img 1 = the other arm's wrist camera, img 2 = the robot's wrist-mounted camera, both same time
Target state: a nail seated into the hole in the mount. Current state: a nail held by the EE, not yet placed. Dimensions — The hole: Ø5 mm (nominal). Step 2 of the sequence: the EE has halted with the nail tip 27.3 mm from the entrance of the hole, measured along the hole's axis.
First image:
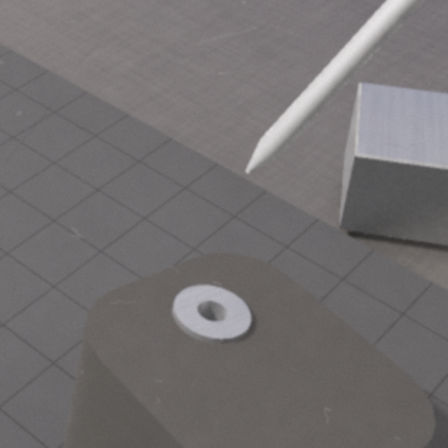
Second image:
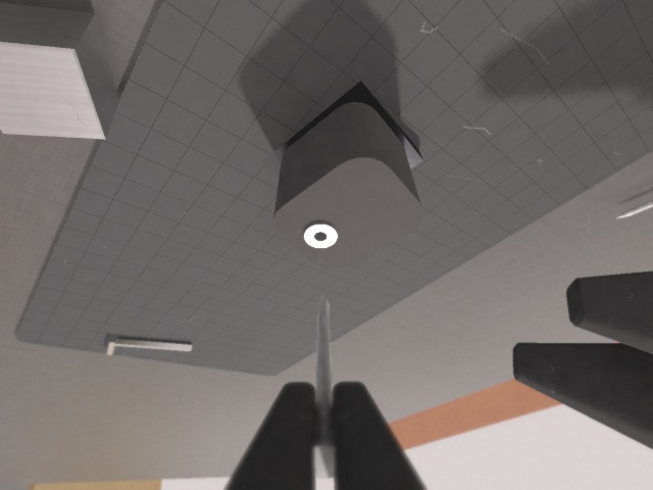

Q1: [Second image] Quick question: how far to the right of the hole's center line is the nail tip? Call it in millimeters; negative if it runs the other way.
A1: 1

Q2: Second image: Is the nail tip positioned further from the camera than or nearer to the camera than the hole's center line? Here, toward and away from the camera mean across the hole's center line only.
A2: further

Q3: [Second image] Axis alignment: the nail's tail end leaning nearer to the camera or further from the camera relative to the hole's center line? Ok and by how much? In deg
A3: nearer, 25.5°

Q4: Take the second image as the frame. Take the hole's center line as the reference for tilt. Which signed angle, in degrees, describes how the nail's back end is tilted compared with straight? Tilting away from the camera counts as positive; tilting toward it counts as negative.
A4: -25.5°

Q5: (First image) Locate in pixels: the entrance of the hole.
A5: [212, 311]

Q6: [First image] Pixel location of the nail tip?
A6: [247, 172]

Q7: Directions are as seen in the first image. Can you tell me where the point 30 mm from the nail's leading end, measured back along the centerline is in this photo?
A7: [392, 14]

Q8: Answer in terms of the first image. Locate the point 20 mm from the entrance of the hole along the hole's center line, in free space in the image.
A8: [239, 210]

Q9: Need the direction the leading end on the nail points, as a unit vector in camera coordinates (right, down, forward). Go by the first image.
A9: [-0.56, 0.67, 0.49]

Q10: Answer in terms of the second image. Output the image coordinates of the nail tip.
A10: [323, 296]

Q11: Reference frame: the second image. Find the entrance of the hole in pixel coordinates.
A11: [320, 236]

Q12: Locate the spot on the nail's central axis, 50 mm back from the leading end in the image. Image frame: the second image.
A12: [324, 411]

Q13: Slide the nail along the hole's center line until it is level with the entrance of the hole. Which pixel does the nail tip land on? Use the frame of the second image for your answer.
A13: [322, 237]

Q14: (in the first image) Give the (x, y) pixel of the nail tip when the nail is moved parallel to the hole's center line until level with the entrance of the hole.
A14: [208, 314]
